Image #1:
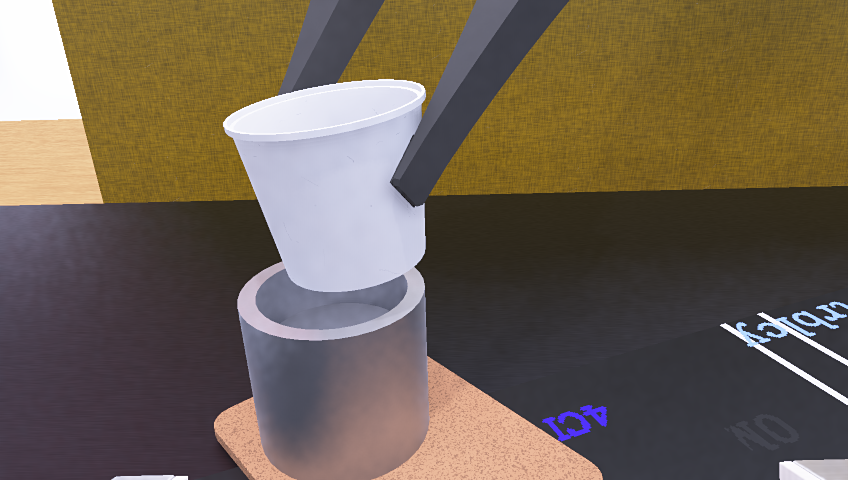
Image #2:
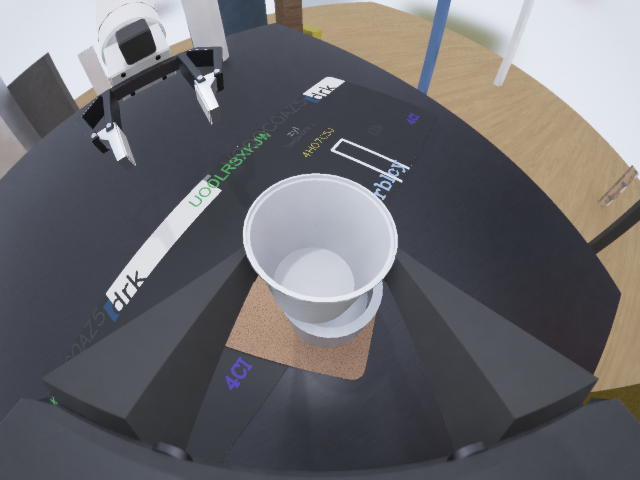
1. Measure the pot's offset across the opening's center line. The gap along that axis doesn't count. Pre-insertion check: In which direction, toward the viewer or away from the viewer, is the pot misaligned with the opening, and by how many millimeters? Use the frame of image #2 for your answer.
Toward the viewer, 4.0 mm
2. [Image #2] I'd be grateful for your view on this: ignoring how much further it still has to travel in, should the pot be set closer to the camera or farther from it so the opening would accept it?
farther
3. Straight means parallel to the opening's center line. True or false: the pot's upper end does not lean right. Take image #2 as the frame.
false
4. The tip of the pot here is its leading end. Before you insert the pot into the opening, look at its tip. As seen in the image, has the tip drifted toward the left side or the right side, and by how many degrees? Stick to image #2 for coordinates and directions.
The left side, 4 degrees
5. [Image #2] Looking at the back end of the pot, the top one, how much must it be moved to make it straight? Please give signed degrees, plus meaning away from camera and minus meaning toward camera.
-5°
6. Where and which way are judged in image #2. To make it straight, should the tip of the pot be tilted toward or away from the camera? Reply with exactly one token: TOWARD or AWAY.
AWAY
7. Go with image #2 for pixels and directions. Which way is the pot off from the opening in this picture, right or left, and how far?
Left, 9.8 mm
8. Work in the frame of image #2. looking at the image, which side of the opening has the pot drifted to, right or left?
left
